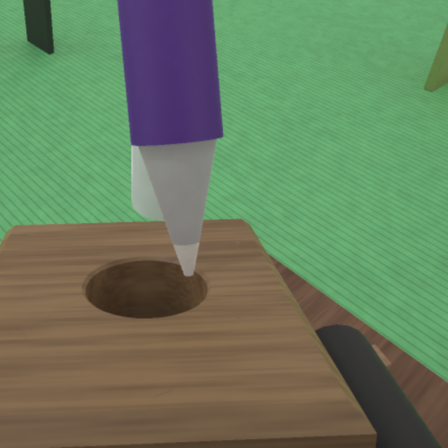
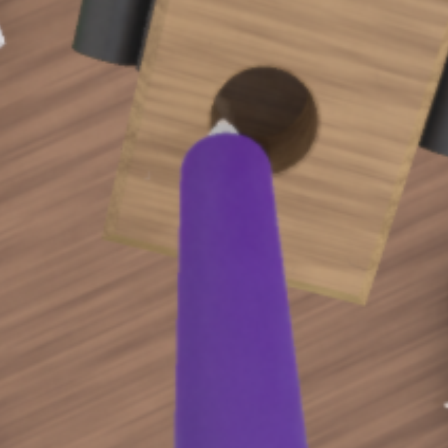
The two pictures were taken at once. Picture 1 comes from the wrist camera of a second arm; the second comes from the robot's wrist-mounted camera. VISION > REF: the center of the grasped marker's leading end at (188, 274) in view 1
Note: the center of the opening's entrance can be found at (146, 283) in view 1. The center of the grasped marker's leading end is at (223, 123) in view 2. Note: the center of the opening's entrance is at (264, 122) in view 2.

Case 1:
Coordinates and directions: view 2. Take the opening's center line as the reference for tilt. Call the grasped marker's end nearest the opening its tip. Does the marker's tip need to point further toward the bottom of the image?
Yes
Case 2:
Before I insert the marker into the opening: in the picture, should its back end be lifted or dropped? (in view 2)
Lifted
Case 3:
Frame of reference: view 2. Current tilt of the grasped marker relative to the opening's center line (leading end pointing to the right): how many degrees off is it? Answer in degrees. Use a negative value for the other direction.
-1
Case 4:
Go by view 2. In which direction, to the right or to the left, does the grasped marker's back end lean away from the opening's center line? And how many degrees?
right, 1°
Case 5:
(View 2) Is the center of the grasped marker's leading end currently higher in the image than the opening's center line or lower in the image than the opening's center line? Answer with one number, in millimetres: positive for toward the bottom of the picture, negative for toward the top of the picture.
0.0
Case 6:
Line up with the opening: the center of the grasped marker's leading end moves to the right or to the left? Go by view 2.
right
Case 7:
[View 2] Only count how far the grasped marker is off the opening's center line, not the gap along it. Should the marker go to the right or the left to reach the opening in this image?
The right
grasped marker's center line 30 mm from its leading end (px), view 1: (169, 54)
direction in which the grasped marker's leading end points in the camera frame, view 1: [0.09, 0.99, 0.09]
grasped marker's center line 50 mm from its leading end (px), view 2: (232, 290)
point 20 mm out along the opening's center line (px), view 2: (267, 153)
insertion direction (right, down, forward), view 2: [-0.05, -0.40, 0.92]
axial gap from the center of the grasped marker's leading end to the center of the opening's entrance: 0.3 mm
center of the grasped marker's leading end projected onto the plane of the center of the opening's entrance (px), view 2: (223, 122)
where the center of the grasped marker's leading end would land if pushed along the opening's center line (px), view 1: (188, 276)
